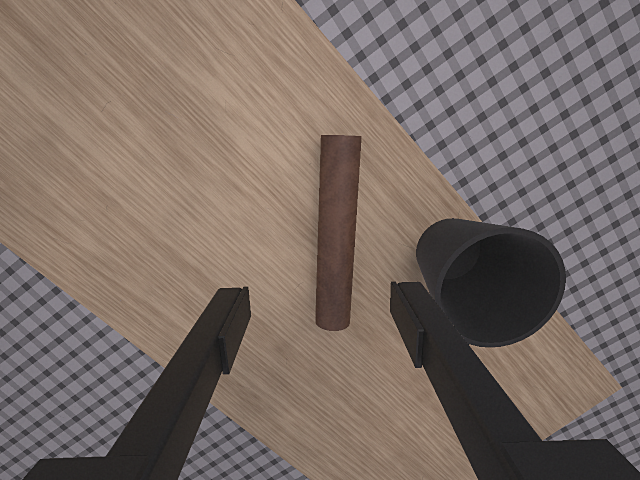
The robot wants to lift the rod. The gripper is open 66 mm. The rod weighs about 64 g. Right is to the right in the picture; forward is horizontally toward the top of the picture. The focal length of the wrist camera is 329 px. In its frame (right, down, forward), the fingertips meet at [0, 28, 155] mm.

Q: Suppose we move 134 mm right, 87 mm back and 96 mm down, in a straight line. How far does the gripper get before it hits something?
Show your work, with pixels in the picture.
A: Path of the gripper's tip: [320, 298] to [480, 341]
Height above the table: 126 mm to 30 mm
After 98 mm, a finger hits the cup at [475, 335].
Answer: About 98 mm

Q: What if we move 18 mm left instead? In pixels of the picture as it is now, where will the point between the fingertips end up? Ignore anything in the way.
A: [281, 299]

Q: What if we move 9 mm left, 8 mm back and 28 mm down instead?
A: [302, 288]
